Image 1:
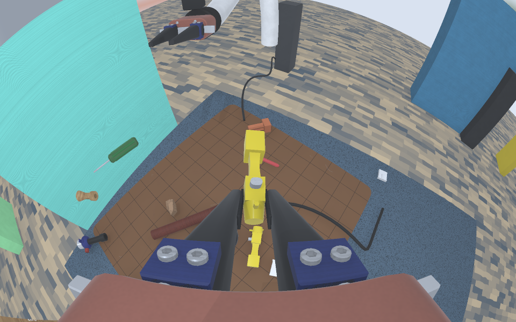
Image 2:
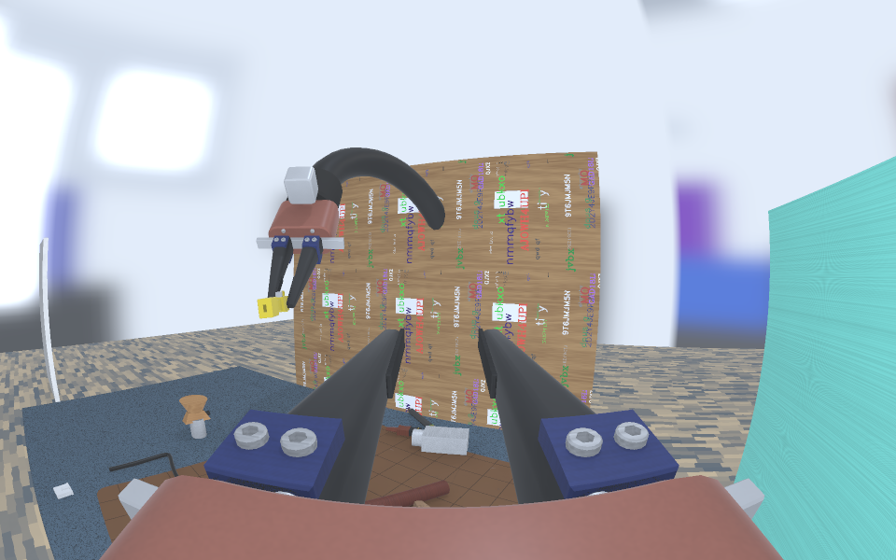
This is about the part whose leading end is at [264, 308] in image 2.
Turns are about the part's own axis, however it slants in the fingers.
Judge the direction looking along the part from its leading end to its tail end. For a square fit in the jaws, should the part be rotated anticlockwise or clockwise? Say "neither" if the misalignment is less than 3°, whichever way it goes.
Clockwise
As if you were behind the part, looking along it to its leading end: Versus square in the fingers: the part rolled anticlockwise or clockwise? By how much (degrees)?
Clockwise, 7°
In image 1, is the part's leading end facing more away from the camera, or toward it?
Away
